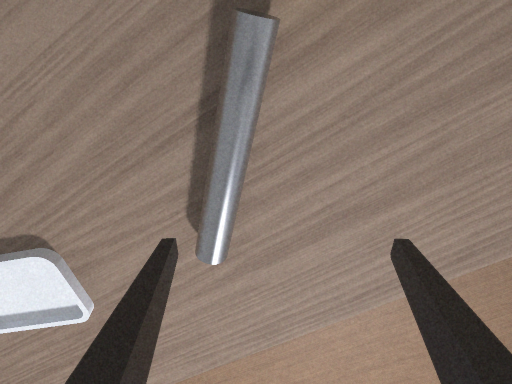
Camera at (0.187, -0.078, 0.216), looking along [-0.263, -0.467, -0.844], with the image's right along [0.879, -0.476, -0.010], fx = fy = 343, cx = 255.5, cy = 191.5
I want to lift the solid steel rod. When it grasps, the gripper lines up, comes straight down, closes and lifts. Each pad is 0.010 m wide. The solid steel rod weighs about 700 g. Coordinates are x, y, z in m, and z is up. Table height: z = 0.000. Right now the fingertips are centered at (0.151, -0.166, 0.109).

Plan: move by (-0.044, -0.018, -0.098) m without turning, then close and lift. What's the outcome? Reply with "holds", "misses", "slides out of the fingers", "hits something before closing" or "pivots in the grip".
pivots in the grip

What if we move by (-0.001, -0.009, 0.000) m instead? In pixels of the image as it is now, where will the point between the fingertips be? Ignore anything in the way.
(292, 260)

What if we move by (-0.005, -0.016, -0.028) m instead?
(286, 233)

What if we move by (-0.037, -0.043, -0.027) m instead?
(254, 288)

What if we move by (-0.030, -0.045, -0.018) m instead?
(269, 300)
